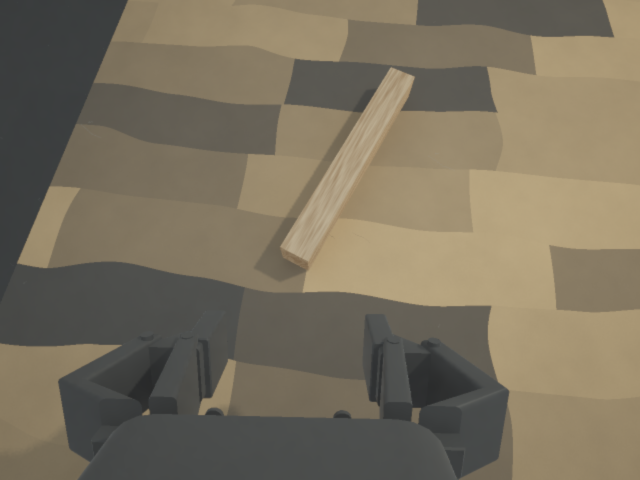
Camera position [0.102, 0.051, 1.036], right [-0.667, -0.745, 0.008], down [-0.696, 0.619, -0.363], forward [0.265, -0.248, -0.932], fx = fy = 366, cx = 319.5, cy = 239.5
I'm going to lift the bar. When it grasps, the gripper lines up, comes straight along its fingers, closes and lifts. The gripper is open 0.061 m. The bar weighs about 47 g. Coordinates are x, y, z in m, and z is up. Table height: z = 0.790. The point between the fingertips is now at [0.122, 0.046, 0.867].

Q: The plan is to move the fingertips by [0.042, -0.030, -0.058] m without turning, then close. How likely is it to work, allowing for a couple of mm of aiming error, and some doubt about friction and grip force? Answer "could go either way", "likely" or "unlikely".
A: unlikely
